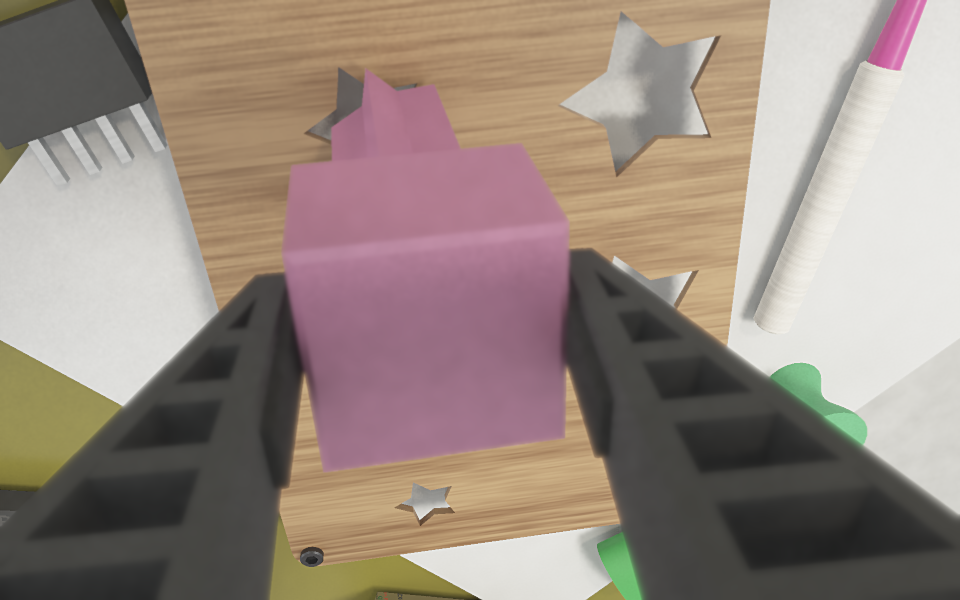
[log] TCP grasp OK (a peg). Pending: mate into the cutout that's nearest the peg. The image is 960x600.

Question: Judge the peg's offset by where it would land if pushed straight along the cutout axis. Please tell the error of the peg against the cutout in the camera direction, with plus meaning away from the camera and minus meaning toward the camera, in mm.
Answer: -2.4 mm
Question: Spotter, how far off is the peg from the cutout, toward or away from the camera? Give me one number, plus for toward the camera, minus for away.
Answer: +2.4 mm
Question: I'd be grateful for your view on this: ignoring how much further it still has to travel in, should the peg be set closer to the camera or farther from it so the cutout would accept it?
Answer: farther
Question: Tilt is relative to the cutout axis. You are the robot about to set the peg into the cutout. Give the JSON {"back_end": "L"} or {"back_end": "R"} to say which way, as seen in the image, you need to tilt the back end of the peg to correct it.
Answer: {"back_end": "L"}
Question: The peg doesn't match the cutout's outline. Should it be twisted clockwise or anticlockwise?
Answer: anticlockwise
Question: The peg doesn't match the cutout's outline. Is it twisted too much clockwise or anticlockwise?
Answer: clockwise
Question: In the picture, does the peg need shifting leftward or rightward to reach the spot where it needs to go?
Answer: It needs shifting leftward.
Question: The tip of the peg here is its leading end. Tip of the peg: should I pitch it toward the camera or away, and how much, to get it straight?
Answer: Toward, 2°
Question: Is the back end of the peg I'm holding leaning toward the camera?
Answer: Yes.
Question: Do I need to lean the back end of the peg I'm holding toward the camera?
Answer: No.
